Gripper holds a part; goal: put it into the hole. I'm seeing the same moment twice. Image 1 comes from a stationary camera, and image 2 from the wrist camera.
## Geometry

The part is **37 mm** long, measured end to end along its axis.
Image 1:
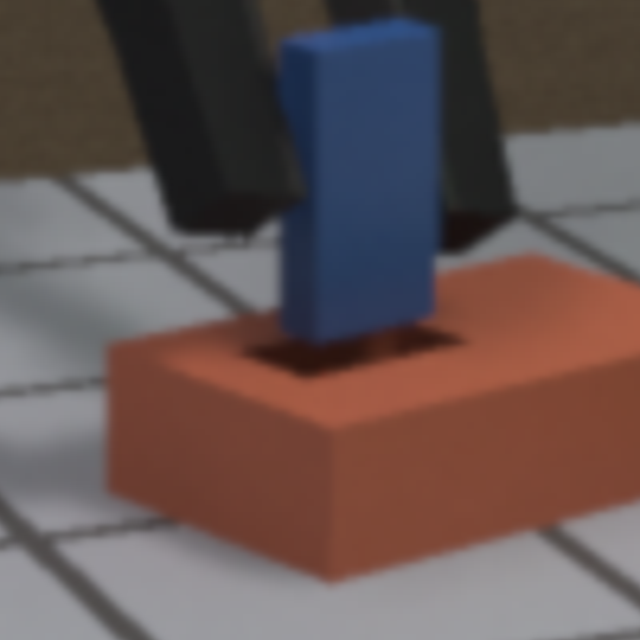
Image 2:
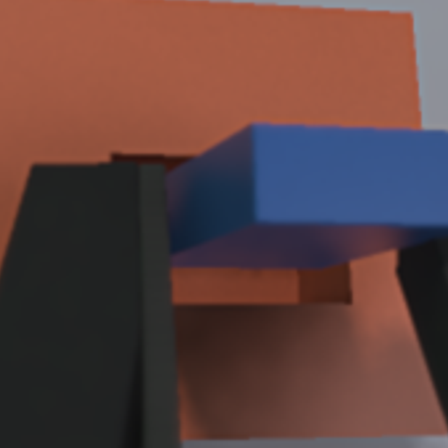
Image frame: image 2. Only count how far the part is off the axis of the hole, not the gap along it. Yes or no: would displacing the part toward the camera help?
No
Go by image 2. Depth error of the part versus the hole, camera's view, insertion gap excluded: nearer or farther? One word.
nearer
